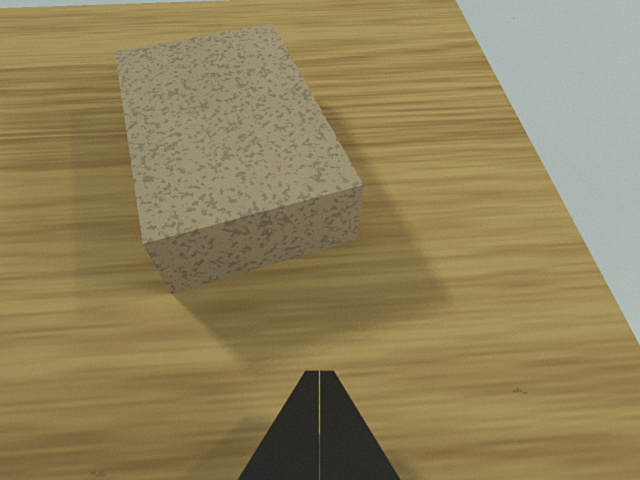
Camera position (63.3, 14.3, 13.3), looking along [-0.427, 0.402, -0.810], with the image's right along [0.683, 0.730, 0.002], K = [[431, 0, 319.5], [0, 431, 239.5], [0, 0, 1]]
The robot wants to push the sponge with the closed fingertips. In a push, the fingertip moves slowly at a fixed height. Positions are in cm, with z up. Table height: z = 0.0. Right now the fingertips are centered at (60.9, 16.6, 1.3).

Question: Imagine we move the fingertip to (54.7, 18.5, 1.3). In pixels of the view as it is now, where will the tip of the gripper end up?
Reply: (240, 227)

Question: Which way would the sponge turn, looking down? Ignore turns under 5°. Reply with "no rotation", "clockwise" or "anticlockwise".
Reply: no rotation
